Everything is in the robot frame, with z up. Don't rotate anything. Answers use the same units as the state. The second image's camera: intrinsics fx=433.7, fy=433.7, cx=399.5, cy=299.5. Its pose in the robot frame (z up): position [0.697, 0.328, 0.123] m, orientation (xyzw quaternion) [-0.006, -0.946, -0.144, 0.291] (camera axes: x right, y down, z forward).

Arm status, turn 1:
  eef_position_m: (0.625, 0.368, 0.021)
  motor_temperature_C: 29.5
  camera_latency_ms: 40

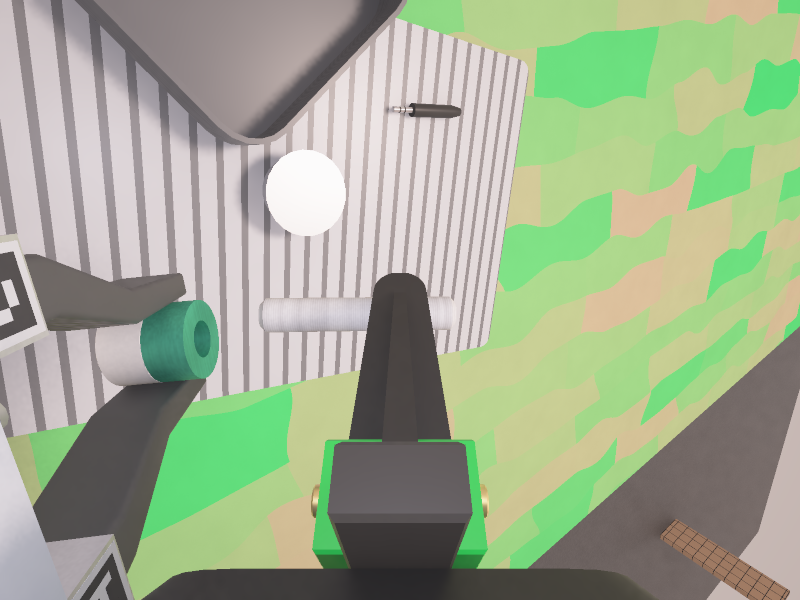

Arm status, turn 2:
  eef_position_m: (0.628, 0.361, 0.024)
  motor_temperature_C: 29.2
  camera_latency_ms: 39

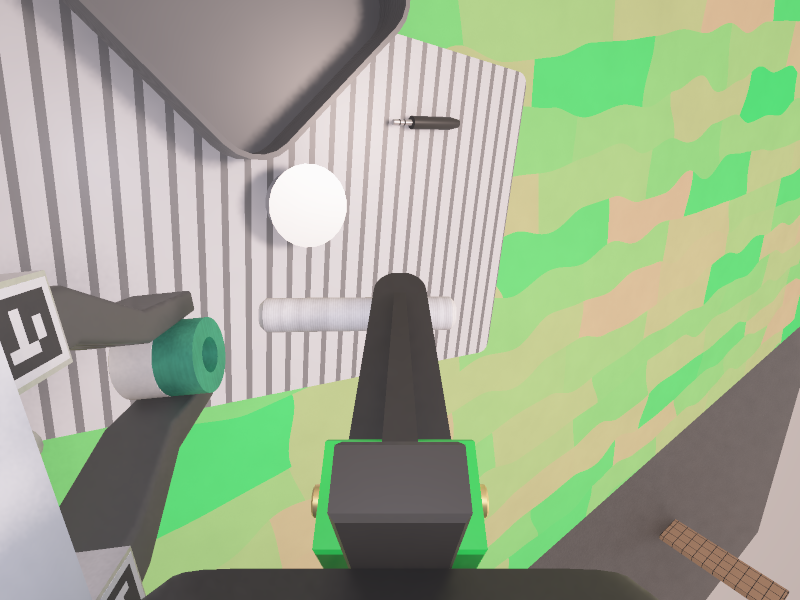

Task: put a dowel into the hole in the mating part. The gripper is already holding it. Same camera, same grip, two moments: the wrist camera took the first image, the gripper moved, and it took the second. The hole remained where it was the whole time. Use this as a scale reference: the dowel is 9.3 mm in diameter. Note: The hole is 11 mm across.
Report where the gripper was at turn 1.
(0.625, 0.368, 0.021)

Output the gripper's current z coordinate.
0.024 m
